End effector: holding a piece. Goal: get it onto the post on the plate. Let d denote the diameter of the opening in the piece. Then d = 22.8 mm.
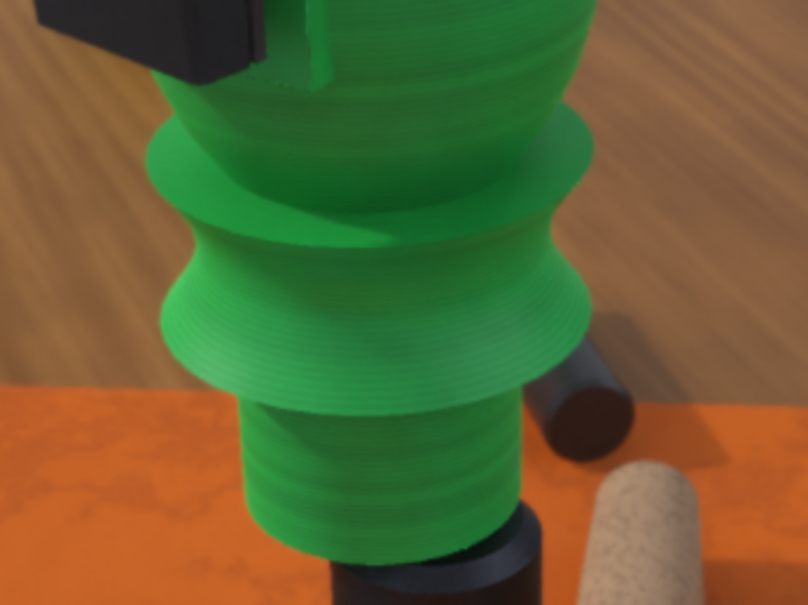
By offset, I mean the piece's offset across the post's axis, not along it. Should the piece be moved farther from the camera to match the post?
No
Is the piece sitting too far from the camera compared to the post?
Yes
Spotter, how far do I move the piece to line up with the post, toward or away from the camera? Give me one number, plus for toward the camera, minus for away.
+4.7 mm
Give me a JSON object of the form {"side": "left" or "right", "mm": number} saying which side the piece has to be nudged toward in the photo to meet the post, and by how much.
{"side": "right", "mm": 5.3}
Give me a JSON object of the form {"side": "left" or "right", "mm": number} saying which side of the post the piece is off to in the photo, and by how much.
{"side": "left", "mm": 5.3}
